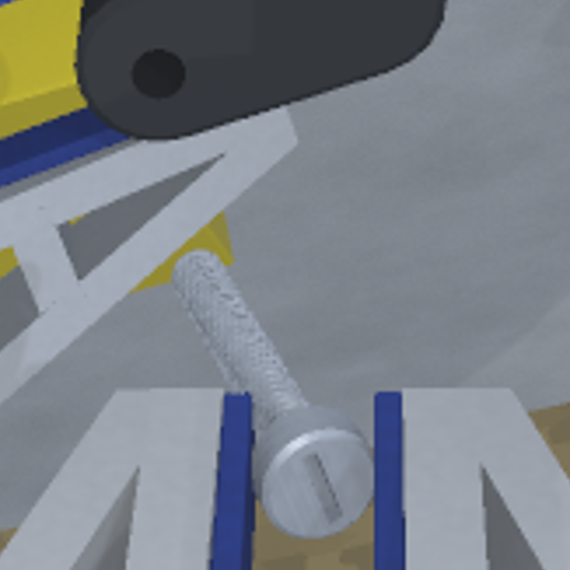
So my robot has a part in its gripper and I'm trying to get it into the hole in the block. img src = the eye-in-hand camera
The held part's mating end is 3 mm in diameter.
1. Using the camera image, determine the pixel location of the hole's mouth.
[158, 74]

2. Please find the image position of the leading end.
[196, 272]

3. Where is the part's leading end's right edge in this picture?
[221, 269]

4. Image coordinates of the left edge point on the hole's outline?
[131, 74]

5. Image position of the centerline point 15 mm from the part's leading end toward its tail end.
[272, 402]

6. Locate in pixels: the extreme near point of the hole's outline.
[158, 49]

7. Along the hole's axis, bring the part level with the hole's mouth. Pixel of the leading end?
[194, 74]

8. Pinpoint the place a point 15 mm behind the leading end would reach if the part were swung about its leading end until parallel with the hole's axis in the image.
[197, 420]

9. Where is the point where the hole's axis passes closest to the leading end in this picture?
[152, 272]

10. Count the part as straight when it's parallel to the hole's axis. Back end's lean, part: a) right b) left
a
